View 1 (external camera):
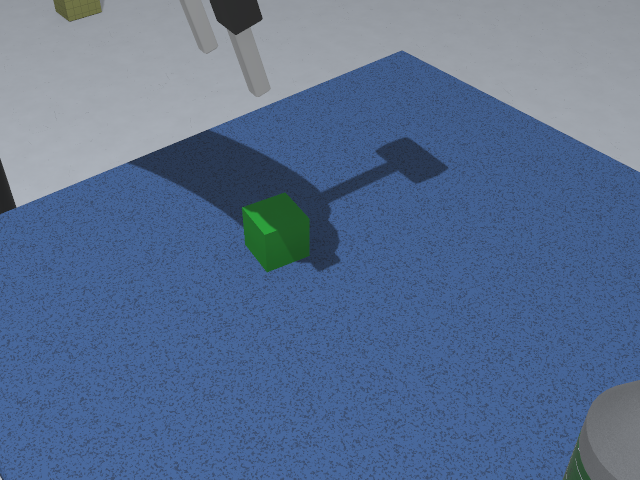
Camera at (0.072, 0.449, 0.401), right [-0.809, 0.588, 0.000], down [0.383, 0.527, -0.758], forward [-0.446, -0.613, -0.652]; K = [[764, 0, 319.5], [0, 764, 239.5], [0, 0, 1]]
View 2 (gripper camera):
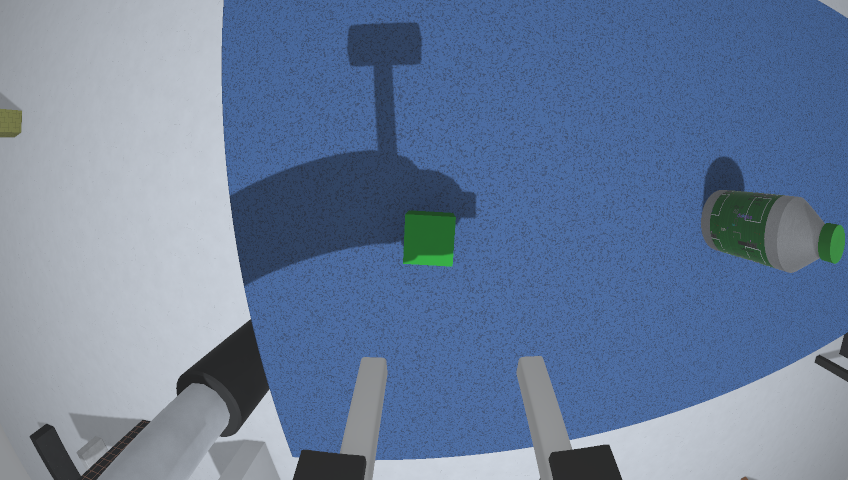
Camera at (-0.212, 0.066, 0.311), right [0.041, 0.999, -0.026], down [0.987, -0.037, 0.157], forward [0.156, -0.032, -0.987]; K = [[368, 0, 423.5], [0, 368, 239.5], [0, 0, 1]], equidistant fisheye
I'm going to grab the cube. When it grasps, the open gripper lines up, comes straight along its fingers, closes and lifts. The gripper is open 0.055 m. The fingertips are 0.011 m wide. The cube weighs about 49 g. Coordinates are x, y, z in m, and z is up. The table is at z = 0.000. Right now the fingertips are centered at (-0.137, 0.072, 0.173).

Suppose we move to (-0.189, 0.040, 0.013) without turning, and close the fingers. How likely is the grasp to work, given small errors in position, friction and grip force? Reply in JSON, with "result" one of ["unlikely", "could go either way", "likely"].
{"result": "unlikely"}

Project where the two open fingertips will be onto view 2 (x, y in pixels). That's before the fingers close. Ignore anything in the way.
(369, 211) and (436, 211)

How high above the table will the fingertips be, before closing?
0.013 m
